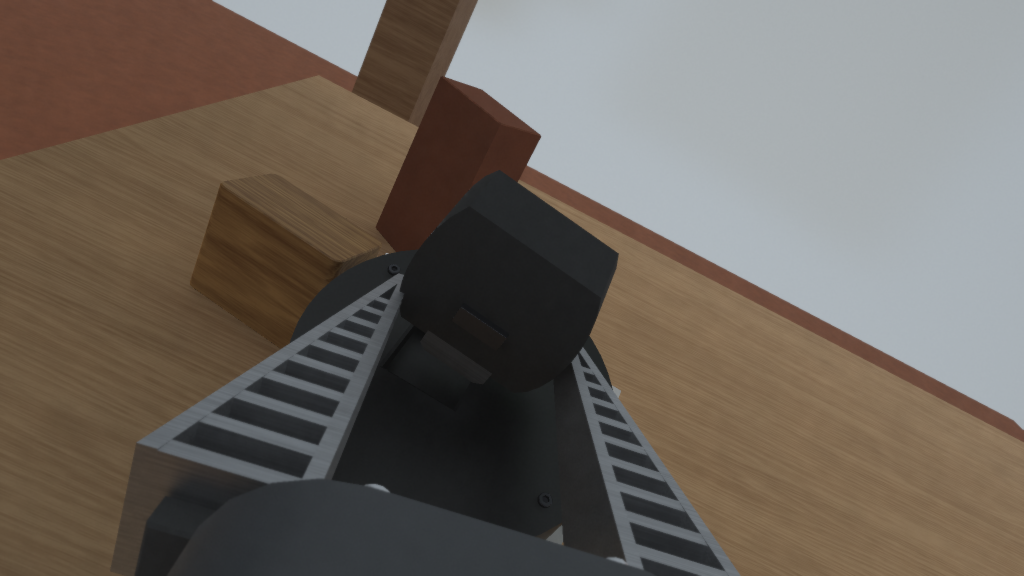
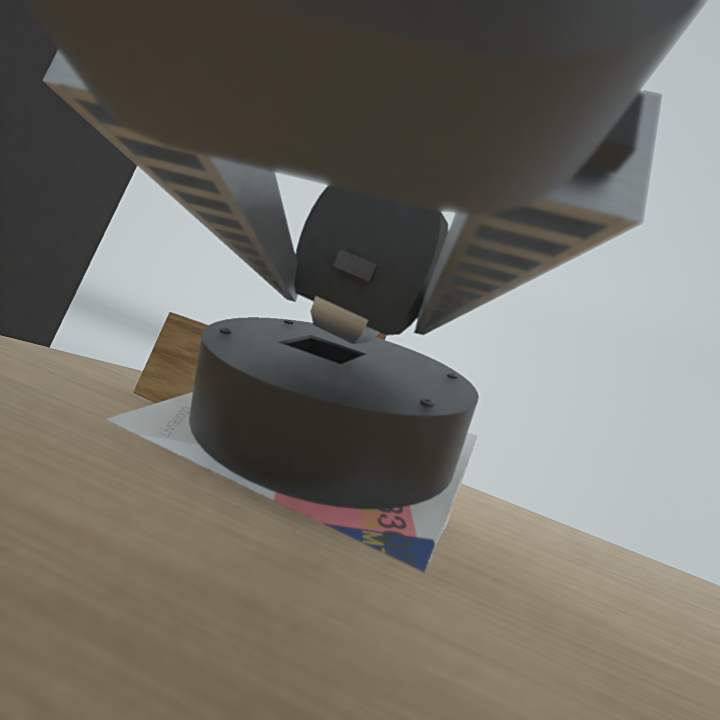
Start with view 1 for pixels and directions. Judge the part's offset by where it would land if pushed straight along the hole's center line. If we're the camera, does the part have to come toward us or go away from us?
toward us

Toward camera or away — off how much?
2 mm away from the camera.

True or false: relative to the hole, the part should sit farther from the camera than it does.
False

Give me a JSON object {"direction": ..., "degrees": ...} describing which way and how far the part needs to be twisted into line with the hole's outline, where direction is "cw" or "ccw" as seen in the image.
{"direction": "cw", "degrees": 2}

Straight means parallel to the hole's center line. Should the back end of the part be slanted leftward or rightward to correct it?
It should be slanted leftward.

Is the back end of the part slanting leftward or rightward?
It slants rightward.

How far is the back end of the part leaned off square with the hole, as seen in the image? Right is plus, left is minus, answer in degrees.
8°

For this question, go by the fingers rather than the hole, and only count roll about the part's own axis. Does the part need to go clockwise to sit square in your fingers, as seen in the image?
No

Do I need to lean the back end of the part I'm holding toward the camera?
Yes.

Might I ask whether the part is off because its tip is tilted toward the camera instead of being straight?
Yes

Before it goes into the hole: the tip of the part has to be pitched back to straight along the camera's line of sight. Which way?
Away from the lens

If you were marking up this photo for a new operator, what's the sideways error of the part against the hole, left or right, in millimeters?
Right, 5 mm
